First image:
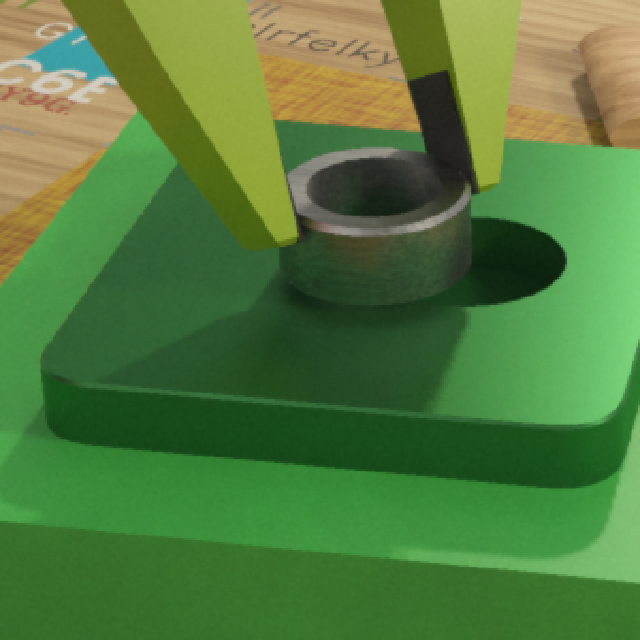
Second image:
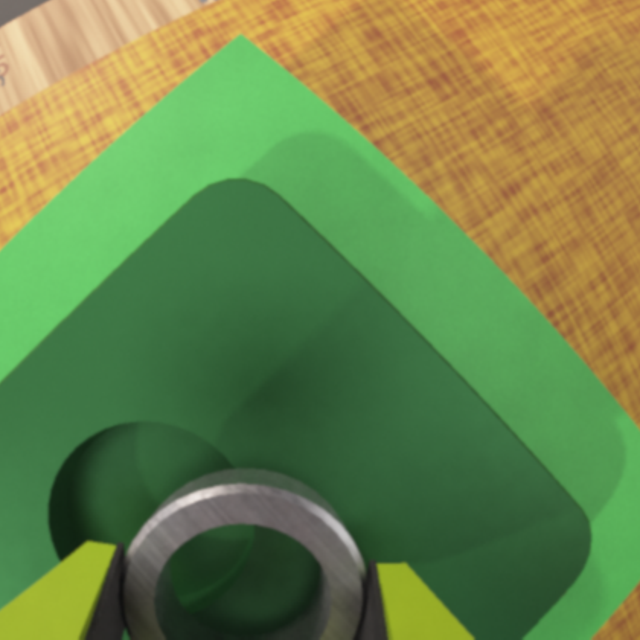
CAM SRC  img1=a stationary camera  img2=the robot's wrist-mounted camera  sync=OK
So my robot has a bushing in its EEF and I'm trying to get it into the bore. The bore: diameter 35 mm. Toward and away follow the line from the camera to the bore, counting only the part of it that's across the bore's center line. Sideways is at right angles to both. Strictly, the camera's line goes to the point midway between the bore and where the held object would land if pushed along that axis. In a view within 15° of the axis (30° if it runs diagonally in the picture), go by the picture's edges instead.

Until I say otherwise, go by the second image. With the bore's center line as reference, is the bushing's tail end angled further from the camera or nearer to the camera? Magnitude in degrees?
0°
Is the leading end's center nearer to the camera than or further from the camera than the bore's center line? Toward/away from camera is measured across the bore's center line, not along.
Further
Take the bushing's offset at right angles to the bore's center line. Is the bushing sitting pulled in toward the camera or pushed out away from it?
Pushed out away from the camera, 1 mm.
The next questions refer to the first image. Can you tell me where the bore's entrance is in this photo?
[471, 260]
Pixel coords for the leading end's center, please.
[375, 259]
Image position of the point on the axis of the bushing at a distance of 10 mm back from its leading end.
[374, 210]
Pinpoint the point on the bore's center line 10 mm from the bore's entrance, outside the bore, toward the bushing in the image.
[470, 211]
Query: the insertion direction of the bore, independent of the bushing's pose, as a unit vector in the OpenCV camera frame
[-0.04, 0.89, 0.46]
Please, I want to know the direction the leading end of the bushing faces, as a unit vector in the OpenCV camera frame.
[-0.04, 0.89, 0.46]
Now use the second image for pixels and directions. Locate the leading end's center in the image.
[245, 571]
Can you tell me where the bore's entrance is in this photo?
[147, 524]
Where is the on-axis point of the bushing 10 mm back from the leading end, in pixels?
[243, 593]
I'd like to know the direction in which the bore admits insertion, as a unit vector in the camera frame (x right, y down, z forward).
[0.07, 0.19, 0.98]
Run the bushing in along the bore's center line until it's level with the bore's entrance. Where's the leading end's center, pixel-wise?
[245, 567]
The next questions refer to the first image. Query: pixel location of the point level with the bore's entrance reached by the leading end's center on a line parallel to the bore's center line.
[376, 270]
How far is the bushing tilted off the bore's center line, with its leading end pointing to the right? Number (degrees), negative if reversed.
0
